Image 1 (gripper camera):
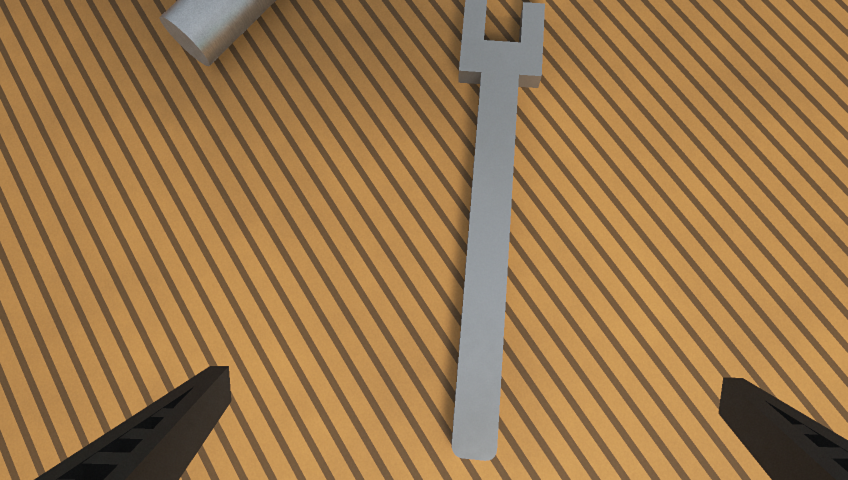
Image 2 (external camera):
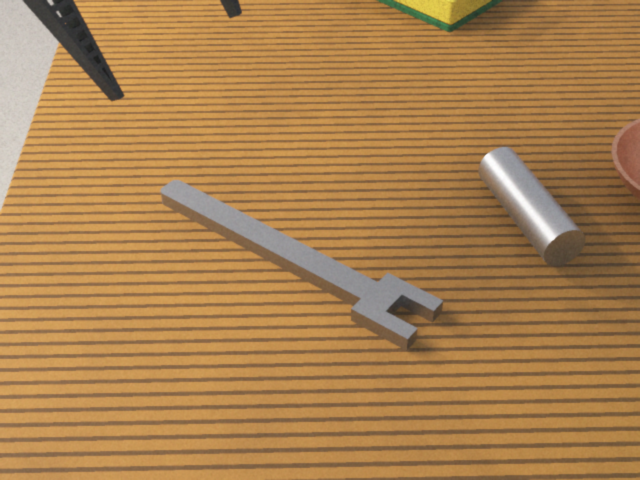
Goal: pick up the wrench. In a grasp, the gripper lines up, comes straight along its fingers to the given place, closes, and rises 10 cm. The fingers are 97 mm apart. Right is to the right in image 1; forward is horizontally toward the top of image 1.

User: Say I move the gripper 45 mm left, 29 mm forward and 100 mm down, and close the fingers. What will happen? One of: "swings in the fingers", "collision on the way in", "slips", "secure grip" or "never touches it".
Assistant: collision on the way in
